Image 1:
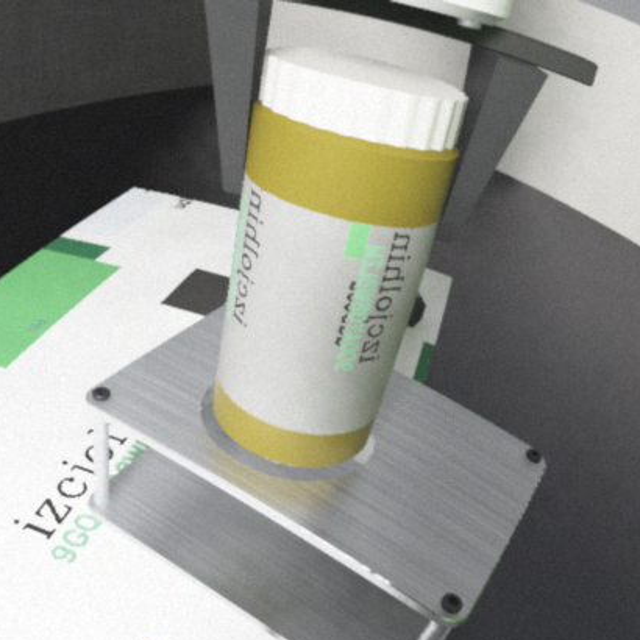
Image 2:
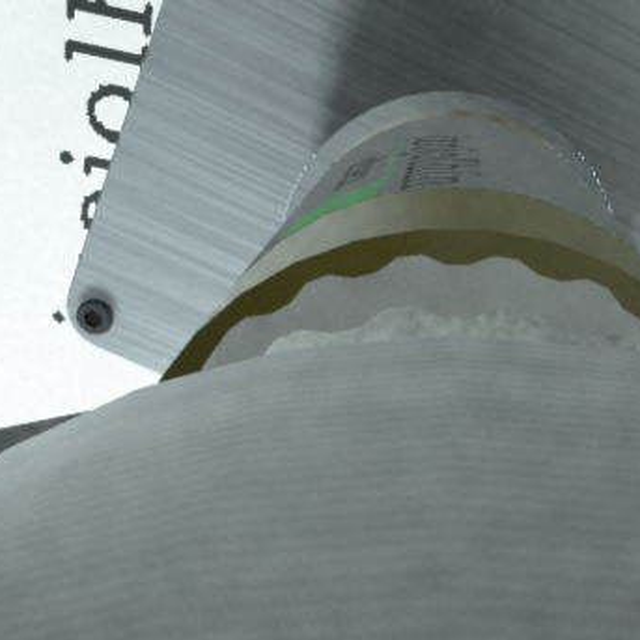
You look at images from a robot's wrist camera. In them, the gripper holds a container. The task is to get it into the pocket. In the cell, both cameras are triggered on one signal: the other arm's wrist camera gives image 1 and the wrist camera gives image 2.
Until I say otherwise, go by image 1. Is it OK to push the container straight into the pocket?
Yes. It's lined up and straight, so guide it straight in.
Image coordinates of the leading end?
x=291, y=417
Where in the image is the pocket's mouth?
x=289, y=418
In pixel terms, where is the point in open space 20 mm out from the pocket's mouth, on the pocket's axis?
x=301, y=366
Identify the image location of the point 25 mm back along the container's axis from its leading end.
x=307, y=350
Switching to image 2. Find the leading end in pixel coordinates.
x=451, y=269
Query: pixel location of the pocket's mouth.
x=448, y=272
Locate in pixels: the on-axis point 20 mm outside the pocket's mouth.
x=446, y=306
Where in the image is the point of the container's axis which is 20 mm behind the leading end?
x=451, y=302
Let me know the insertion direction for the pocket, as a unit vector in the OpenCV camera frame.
[0.01, -0.40, 0.92]
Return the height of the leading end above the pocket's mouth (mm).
0
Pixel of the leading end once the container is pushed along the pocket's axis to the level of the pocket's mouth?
x=451, y=269
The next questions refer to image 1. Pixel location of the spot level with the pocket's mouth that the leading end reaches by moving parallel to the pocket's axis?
x=291, y=418
